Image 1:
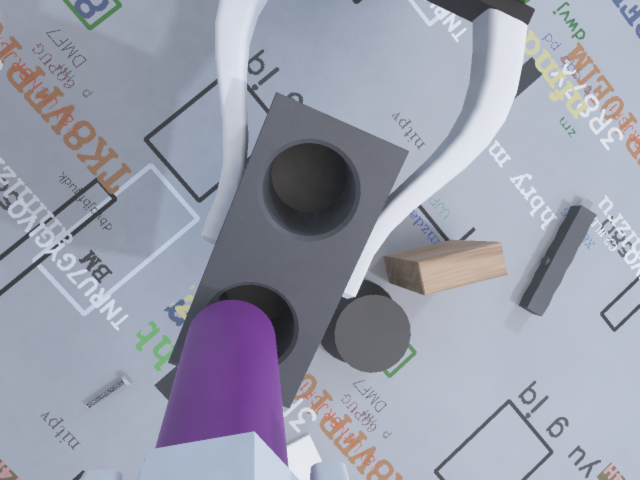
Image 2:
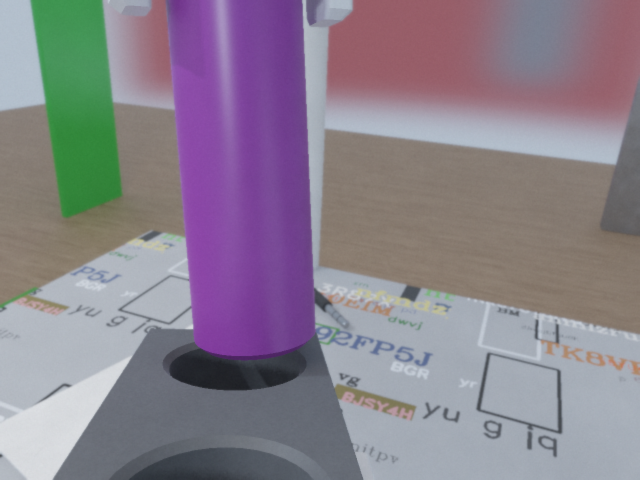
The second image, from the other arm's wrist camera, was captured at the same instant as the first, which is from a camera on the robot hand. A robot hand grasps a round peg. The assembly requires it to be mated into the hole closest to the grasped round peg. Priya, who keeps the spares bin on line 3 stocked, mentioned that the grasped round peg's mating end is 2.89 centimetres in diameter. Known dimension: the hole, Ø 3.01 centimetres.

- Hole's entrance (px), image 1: (250, 328)
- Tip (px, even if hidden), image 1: (231, 339)
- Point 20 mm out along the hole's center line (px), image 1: (242, 354)
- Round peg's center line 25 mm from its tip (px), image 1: (228, 375)
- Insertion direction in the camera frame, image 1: [-0.02, -0.23, 0.97]
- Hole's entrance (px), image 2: (236, 360)
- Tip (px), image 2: (256, 338)
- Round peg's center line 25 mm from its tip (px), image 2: (249, 236)
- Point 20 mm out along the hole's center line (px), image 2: (239, 276)
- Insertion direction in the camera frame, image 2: [-0.06, 0.99, 0.14]
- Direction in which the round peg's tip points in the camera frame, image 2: [0.04, 0.98, 0.19]
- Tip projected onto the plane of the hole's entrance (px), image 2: (255, 354)
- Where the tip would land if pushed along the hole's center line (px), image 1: (233, 334)
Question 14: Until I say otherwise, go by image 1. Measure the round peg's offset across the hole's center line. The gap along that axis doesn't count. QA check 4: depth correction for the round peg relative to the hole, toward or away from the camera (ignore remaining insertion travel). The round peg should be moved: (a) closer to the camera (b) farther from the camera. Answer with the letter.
a
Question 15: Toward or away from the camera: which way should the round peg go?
Toward the camera
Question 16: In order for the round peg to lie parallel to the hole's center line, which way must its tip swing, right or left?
Right
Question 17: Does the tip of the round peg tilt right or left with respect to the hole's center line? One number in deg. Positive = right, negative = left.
-6
